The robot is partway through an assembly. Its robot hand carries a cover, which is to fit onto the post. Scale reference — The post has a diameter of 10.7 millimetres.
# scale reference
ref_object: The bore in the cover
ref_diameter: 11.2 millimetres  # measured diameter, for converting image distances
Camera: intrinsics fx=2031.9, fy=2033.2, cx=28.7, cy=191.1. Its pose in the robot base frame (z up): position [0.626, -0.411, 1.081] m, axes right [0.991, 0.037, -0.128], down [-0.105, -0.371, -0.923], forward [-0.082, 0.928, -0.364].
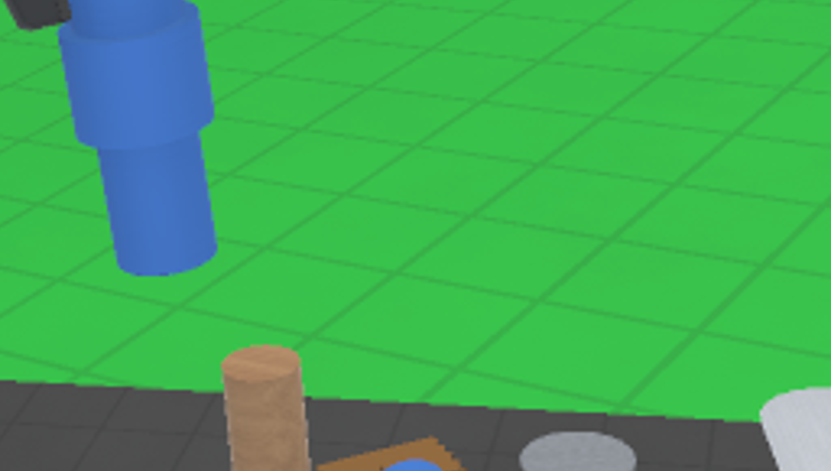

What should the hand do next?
Tilt the cover's top 2.8° right, pivoting on its bottom. Move the cover 12 mm right and 33 mm toward the camera. Then push it straight on.
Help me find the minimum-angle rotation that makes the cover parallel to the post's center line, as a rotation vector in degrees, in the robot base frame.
[1, 3, 0]
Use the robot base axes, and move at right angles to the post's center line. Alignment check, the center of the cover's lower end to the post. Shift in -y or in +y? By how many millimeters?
-y, 33 mm
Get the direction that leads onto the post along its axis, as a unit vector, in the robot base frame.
[0.00, 0.00, -1.00]
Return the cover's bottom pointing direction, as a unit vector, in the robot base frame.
[0.05, -0.02, -1.00]
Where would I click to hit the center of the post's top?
[260, 362]
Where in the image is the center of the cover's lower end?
[167, 256]
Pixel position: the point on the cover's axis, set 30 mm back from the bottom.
[135, 67]
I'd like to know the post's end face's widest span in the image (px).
79 px
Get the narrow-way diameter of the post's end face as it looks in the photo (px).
36 px
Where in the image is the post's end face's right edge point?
[300, 359]
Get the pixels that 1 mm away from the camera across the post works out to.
3.4
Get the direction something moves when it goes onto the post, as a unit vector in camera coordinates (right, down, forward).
[0.13, 0.92, 0.36]
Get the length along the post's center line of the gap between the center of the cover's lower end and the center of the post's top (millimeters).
3 mm
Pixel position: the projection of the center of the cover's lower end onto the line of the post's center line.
[259, 344]
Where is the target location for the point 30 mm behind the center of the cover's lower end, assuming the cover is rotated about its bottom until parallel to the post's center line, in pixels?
[145, 67]
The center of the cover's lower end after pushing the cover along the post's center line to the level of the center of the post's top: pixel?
[169, 272]
